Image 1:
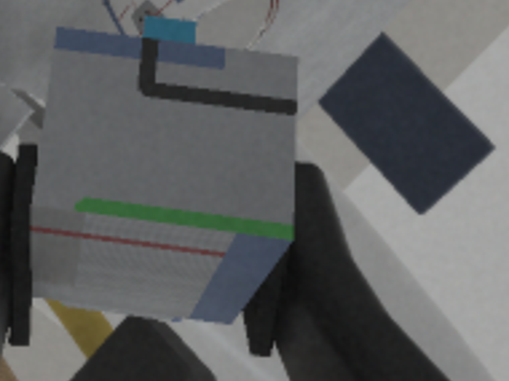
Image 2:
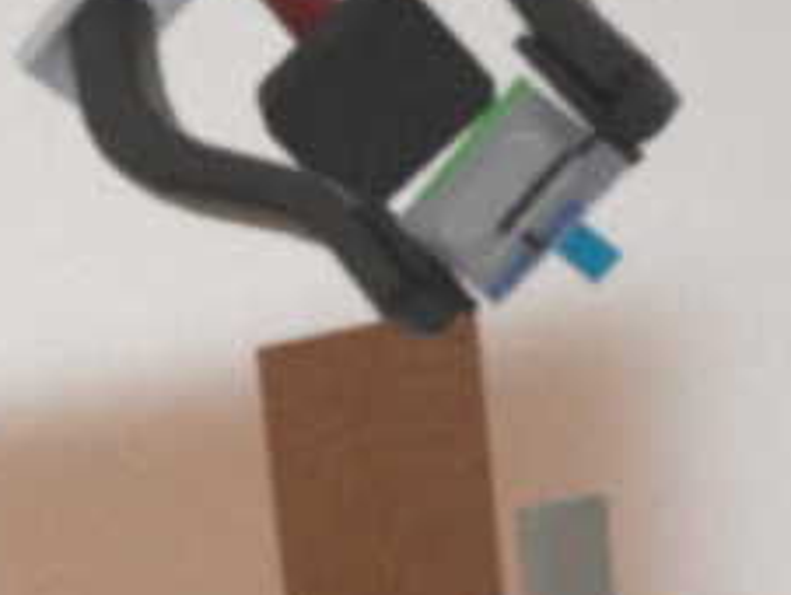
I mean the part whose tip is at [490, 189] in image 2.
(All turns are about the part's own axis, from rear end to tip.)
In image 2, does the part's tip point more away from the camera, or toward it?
Toward
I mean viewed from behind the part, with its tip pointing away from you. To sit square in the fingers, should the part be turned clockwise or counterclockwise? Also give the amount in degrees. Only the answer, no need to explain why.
5.6 degrees counterclockwise
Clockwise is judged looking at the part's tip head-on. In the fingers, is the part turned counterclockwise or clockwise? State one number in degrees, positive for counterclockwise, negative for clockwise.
5.6
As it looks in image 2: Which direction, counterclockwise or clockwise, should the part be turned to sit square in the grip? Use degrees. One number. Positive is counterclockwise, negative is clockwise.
-5.6
